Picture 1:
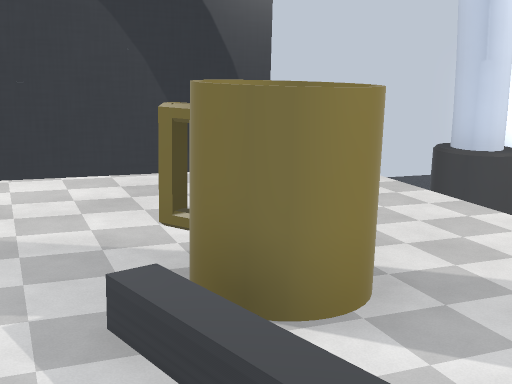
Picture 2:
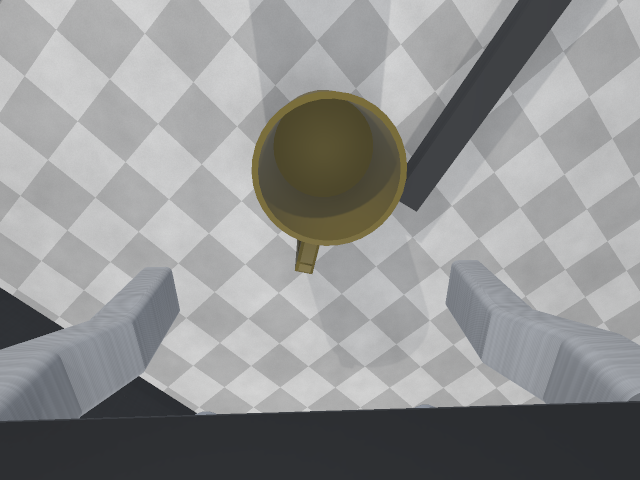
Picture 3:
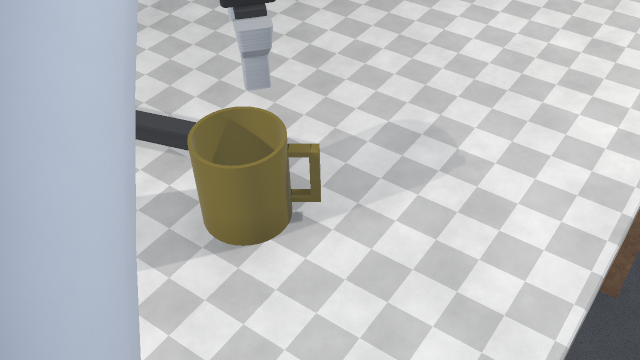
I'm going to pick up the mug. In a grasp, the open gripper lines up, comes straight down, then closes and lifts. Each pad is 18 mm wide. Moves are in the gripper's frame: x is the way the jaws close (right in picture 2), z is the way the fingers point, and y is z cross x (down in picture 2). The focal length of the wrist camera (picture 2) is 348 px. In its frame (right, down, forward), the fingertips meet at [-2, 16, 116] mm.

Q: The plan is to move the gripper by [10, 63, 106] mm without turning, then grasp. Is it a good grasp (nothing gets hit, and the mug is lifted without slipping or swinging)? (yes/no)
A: no

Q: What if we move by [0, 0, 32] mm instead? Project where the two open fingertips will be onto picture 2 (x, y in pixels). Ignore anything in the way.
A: [203, 249] and [420, 244]

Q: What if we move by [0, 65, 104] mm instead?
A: [246, 290] and [379, 287]

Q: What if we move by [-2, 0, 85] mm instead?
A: [226, 208] and [389, 205]
